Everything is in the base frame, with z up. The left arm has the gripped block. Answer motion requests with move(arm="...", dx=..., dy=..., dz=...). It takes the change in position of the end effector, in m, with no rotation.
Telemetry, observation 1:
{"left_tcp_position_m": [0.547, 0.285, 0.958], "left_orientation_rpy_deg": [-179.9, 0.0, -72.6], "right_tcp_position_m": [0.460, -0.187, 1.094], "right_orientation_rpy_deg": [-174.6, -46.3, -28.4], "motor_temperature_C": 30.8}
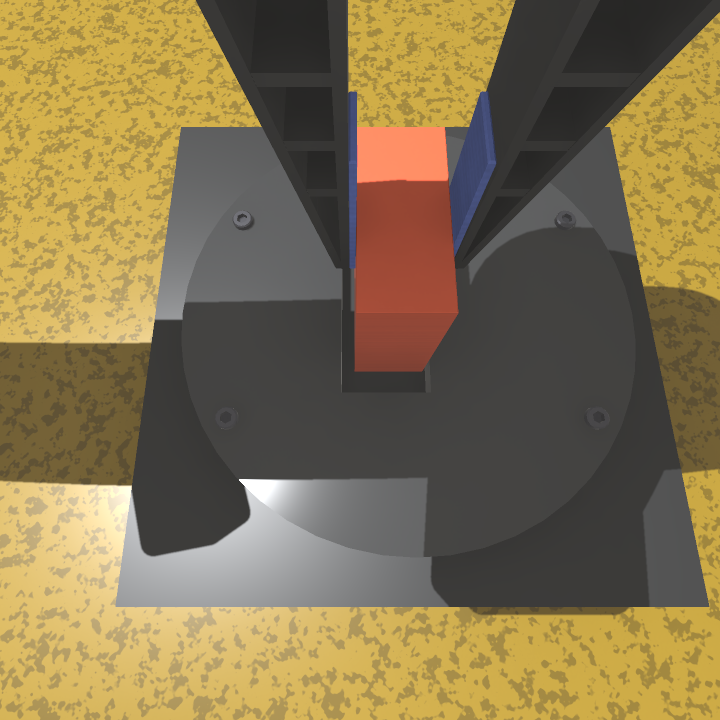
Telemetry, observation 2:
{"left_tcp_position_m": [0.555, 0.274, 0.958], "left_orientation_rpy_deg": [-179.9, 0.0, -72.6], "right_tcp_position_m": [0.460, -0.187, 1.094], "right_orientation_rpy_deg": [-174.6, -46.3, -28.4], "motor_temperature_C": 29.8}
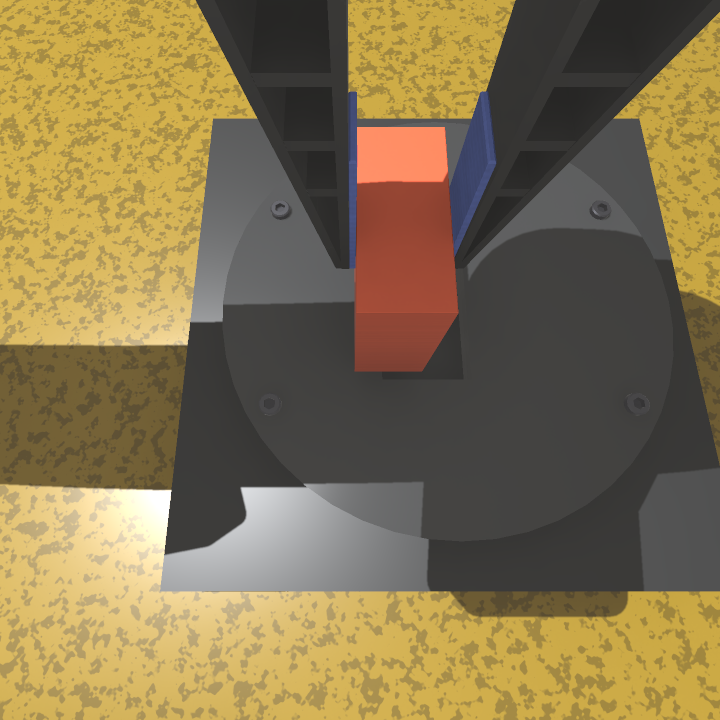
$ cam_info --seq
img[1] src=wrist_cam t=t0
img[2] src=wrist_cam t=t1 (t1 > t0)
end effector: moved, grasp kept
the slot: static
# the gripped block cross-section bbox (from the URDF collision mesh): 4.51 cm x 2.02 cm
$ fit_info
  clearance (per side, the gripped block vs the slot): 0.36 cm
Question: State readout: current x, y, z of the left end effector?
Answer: [0.555, 0.274, 0.958]
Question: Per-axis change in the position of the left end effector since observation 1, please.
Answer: [0.008, -0.011, 0.000]
